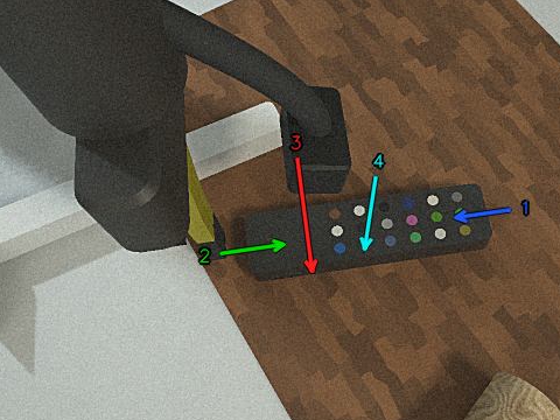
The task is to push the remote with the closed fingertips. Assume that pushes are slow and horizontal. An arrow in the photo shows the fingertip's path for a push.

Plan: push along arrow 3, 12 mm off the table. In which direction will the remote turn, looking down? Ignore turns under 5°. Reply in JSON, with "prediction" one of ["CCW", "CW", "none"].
{"prediction": "CCW"}

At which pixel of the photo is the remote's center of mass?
(368, 231)

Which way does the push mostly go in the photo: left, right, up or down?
down
